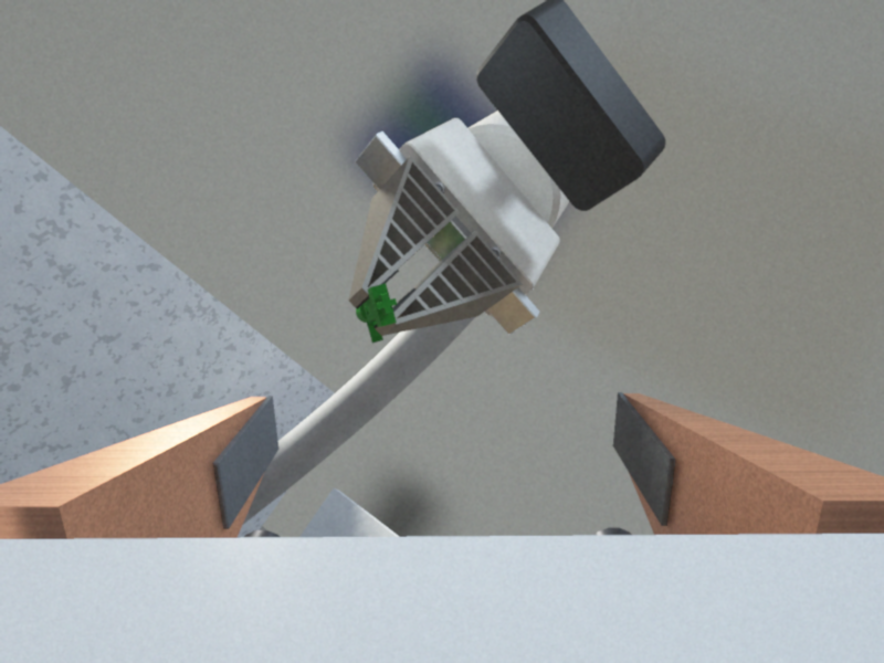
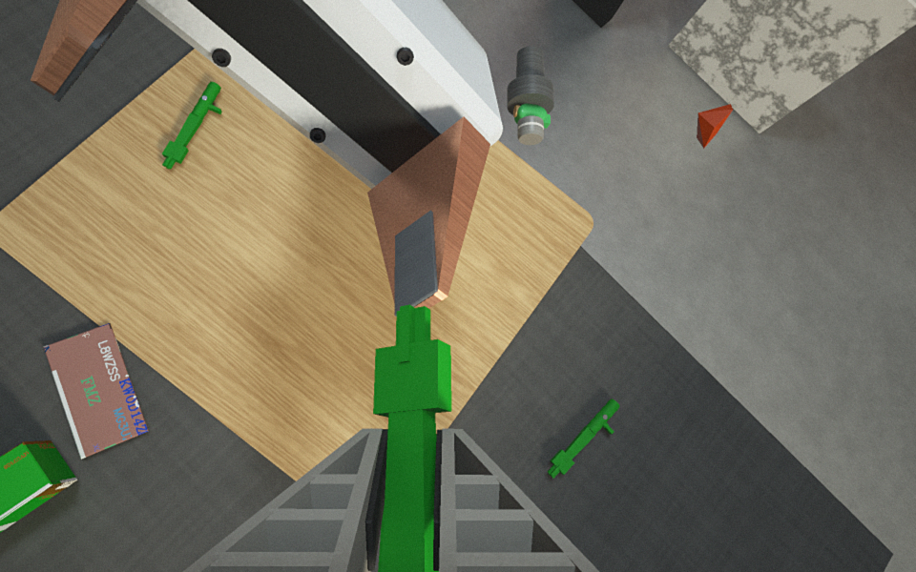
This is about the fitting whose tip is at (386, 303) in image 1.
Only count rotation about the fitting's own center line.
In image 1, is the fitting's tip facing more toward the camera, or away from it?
Toward
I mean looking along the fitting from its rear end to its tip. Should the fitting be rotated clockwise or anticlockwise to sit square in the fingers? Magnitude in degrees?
27.7° clockwise
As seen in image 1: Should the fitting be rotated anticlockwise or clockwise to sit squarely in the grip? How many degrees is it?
27.7° anticlockwise
